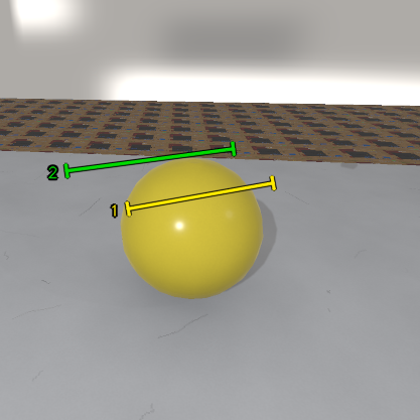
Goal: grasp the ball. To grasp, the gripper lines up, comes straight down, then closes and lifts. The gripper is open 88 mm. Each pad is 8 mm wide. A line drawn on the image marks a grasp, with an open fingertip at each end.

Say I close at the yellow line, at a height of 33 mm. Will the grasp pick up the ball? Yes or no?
No
